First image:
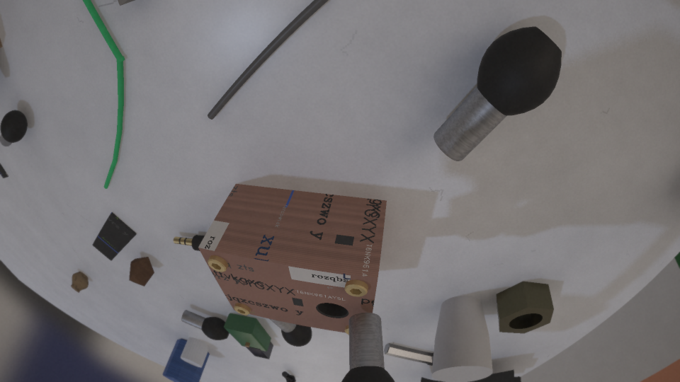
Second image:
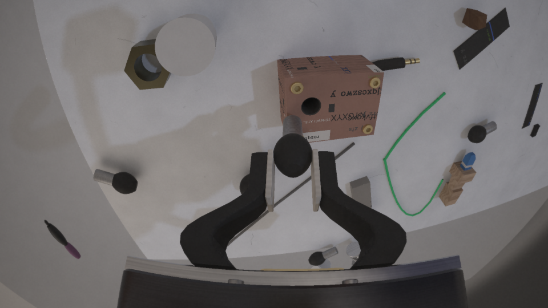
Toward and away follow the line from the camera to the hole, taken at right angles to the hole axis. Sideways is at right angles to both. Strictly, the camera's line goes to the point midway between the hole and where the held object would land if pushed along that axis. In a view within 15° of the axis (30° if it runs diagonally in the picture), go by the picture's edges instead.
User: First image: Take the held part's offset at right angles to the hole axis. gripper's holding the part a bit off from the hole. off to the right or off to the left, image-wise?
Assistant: to the right
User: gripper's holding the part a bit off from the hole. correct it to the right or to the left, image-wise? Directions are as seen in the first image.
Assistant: to the left
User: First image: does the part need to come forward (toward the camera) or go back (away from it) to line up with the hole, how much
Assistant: back, 7 mm
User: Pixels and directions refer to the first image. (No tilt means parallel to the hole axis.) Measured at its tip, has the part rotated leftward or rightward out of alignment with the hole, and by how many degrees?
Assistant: Leftward, 10°
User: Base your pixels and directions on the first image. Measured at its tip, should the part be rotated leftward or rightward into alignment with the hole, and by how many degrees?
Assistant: Rightward, 10°
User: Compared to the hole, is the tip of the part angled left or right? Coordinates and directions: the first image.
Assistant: Left.
